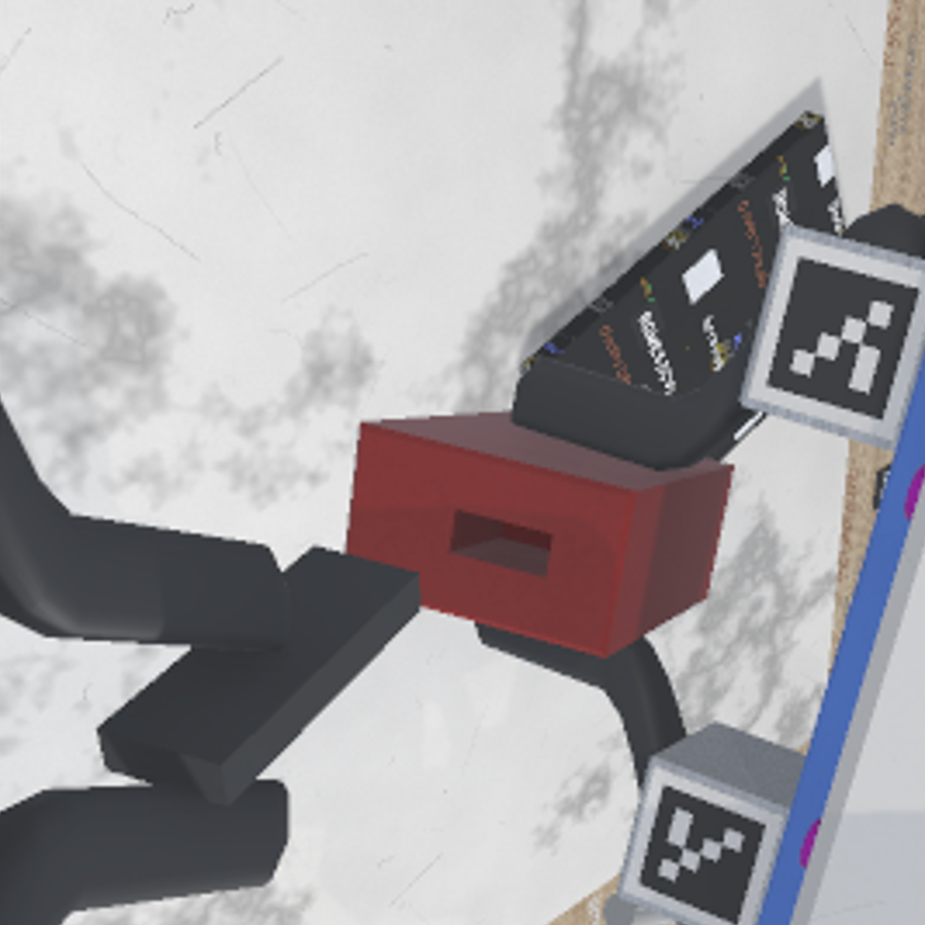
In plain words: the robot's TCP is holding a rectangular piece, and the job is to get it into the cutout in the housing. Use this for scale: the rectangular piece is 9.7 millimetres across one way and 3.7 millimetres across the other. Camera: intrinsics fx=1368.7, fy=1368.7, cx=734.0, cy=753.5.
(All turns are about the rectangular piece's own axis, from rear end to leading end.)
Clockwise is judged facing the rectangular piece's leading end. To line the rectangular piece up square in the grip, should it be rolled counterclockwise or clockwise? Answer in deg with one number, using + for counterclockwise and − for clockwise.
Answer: -17
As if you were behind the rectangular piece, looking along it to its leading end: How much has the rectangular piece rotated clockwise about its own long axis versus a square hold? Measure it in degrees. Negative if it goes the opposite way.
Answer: 17
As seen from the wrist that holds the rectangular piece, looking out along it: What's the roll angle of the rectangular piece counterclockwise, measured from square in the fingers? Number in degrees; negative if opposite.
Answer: -17
